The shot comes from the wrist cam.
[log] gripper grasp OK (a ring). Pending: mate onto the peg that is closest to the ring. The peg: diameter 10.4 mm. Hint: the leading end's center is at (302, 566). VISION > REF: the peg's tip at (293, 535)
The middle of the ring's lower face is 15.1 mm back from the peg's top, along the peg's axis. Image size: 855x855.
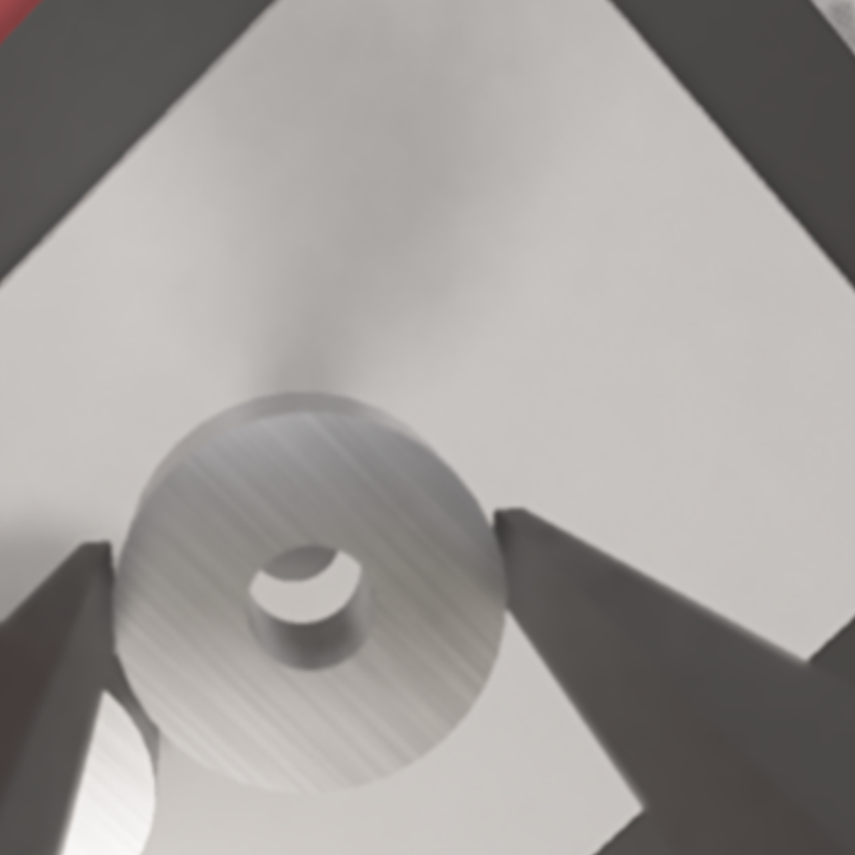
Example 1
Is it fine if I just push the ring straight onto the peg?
Yes. It's lined up and straight, so push it straight on.
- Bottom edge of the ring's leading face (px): (302, 732)
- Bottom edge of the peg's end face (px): (293, 582)
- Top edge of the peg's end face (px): (293, 487)
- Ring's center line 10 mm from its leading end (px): (308, 593)
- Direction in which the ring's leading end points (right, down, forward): [-0.07, -0.22, 0.97]
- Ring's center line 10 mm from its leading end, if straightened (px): (309, 593)
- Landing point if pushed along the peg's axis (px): (293, 532)
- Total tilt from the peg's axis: 1 degree
